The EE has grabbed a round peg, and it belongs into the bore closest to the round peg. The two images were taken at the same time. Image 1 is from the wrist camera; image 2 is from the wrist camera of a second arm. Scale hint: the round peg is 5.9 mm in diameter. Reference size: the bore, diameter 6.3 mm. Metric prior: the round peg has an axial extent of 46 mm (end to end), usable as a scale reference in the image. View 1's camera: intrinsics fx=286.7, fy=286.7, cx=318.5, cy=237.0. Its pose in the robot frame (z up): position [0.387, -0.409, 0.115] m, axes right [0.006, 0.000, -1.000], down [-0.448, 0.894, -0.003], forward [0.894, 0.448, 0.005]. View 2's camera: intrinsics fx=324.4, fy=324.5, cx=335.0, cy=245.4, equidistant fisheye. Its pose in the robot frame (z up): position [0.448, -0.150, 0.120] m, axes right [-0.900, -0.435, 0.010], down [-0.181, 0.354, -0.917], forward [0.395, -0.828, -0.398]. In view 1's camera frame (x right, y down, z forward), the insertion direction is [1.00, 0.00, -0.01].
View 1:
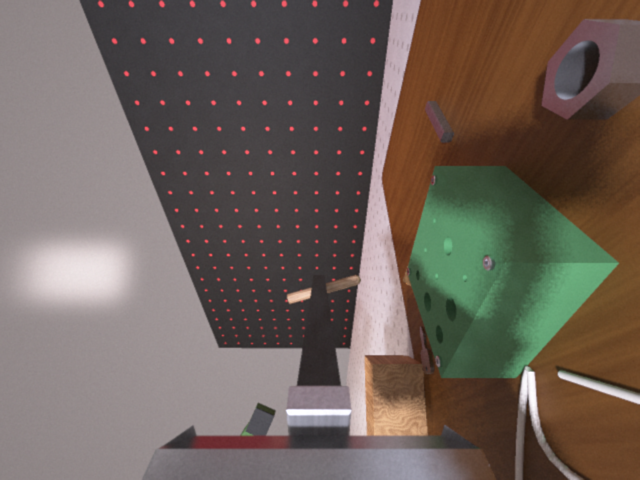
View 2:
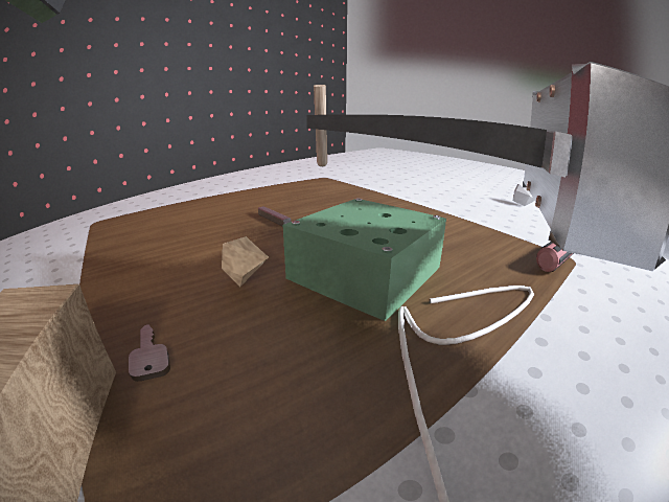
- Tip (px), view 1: [360, 278]
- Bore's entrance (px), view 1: [417, 275]
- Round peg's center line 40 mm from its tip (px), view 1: [297, 296]
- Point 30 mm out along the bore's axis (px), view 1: [368, 275]
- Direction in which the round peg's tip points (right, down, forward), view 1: [0.96, -0.28, -0.03]
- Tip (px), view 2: [322, 166]
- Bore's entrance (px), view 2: [321, 224]
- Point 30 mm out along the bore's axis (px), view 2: [320, 174]
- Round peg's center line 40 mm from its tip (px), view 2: [319, 96]
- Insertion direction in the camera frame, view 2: [-0.01, 0.92, 0.40]
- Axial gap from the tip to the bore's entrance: 35.0 mm
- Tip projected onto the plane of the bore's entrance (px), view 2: [322, 225]
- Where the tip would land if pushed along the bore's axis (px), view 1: [418, 279]

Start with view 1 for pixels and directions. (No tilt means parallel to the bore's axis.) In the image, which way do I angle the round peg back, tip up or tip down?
Tip down

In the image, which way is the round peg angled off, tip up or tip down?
Tip up

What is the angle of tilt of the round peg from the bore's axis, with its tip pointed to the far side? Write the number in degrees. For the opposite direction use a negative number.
-4

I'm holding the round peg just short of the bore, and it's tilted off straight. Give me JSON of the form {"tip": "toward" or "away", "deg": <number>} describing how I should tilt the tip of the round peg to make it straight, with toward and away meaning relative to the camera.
{"tip": "away", "deg": 4}

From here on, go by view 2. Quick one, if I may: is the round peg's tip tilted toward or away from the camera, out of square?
Away

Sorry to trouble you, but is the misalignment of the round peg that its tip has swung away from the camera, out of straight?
Yes
